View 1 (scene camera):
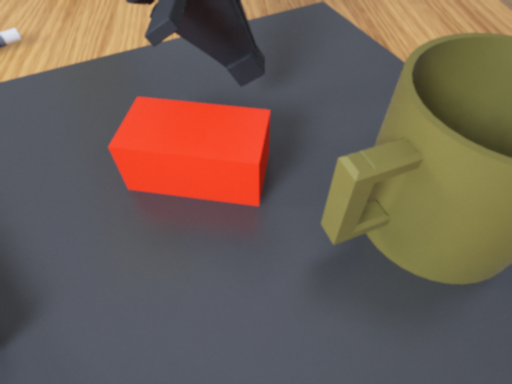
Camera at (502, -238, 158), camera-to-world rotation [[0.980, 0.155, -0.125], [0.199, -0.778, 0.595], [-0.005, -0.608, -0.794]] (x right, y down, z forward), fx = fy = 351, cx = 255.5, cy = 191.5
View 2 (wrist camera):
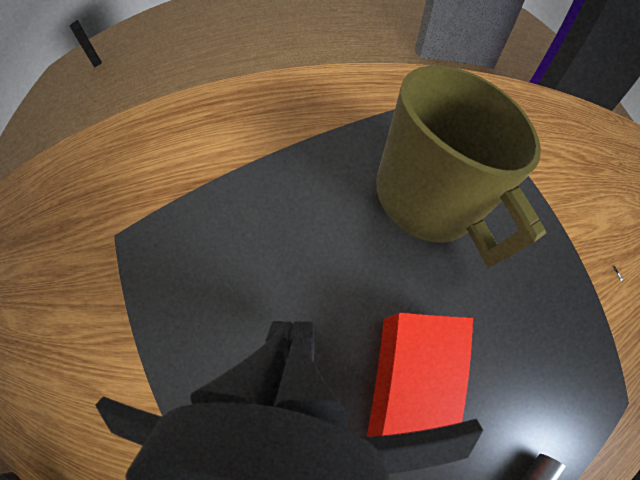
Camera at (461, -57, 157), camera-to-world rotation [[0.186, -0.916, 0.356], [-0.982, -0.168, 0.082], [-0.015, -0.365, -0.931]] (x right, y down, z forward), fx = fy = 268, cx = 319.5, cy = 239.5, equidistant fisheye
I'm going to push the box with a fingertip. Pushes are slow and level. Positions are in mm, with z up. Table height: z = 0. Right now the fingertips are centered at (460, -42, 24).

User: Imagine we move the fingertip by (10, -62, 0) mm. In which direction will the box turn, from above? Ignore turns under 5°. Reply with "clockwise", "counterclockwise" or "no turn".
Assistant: clockwise

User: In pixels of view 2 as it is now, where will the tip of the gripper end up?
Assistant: (419, 337)

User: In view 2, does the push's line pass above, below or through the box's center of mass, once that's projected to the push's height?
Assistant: Above it

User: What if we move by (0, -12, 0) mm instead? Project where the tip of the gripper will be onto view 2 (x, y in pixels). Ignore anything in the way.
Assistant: (316, 342)

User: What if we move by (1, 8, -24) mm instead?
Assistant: (284, 333)
